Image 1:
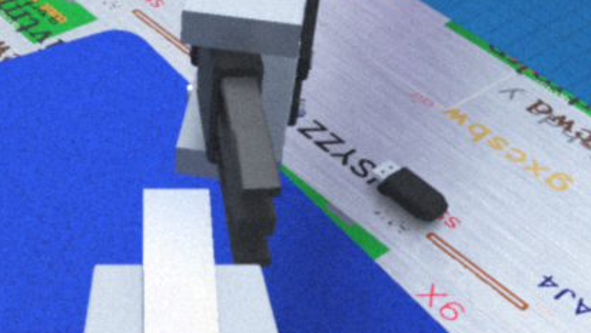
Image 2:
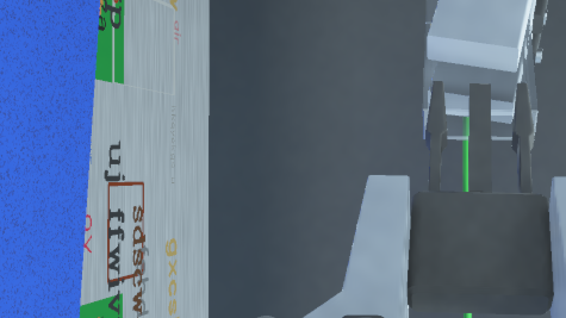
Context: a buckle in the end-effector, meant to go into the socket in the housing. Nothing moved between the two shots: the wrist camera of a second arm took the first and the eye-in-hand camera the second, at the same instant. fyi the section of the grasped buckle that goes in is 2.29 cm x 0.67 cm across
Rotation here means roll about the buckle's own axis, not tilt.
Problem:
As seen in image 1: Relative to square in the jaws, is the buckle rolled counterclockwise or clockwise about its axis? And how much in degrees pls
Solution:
0.0°

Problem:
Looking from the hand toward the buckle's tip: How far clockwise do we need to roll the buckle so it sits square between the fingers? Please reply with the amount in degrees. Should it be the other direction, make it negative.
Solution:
0.0

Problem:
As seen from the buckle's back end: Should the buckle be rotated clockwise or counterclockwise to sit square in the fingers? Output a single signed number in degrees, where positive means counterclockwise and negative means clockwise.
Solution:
0.0

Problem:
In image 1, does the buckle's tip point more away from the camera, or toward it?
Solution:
toward

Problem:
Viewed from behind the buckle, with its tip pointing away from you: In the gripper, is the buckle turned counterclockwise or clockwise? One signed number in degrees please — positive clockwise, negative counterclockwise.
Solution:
0.0
